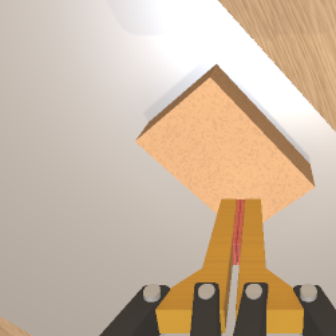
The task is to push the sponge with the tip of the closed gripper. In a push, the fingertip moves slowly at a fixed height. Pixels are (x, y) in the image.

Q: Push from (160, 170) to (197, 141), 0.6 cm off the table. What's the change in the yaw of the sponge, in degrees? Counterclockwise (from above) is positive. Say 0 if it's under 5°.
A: -17
